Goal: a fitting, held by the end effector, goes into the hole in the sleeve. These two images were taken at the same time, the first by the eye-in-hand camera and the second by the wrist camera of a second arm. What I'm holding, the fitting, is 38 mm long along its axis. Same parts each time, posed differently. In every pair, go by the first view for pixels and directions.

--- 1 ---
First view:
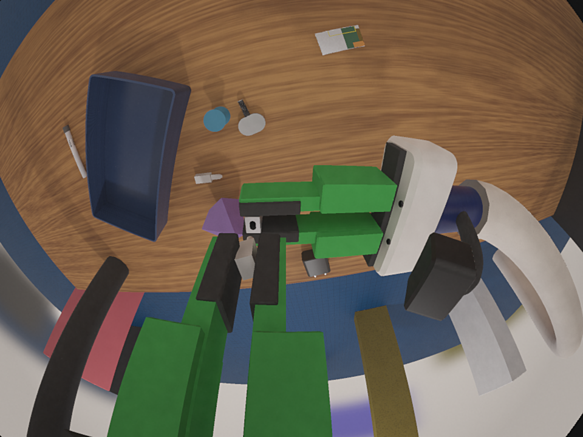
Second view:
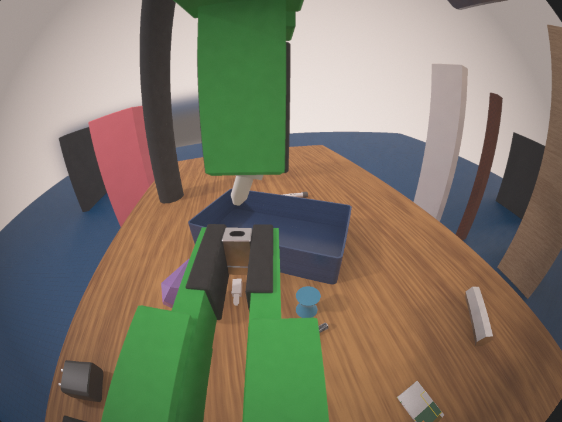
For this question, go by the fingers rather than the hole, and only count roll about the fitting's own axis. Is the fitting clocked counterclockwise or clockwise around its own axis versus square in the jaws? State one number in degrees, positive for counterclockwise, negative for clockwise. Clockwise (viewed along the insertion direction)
16
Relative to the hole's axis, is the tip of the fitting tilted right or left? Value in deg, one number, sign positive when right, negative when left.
0
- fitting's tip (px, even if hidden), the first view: (251, 239)
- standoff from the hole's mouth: 16.2 mm

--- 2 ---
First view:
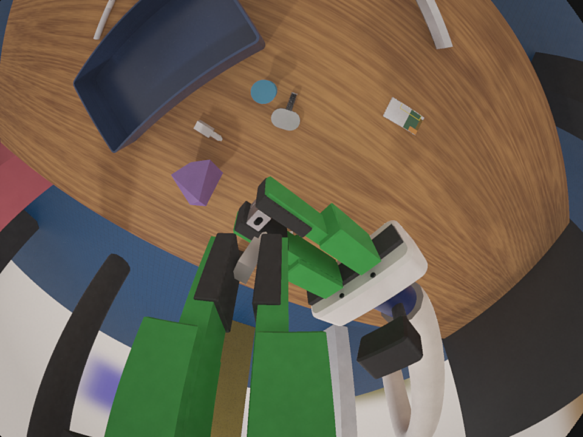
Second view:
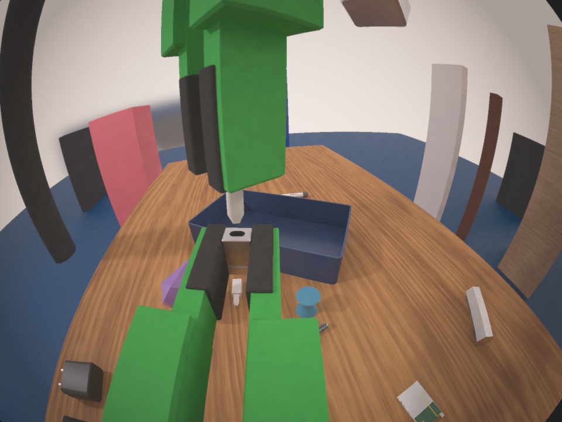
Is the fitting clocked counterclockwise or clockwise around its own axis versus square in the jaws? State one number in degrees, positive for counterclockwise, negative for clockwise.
-25
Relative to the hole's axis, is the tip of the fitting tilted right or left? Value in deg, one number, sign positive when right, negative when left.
13
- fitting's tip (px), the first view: (265, 234)
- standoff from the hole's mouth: 9.8 mm

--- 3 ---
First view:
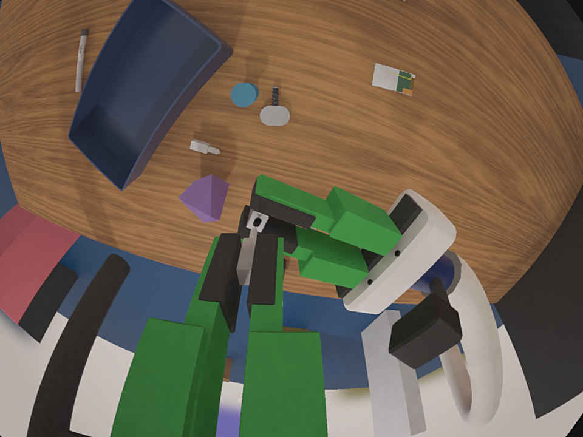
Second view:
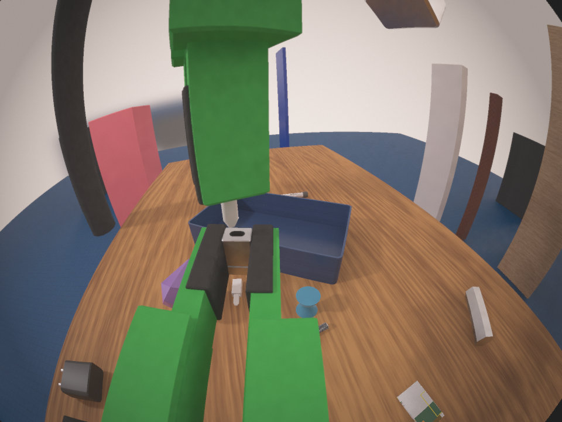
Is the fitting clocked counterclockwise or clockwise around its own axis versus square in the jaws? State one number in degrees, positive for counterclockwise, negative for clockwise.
0
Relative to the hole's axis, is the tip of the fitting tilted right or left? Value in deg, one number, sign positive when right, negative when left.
0
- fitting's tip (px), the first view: (255, 229)
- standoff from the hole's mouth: 4.2 mm
